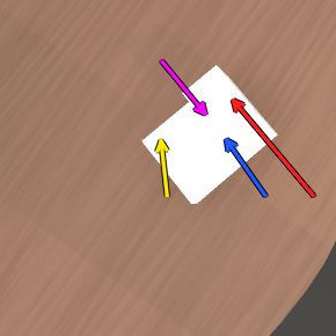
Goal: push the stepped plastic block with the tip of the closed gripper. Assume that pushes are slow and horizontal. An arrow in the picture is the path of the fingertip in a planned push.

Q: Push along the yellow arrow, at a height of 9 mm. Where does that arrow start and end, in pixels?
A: From (167, 195) to (161, 141)

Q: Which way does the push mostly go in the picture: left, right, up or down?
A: up

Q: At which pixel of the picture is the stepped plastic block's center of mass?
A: (218, 128)

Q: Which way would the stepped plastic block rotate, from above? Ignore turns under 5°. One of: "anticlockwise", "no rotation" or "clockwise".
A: clockwise
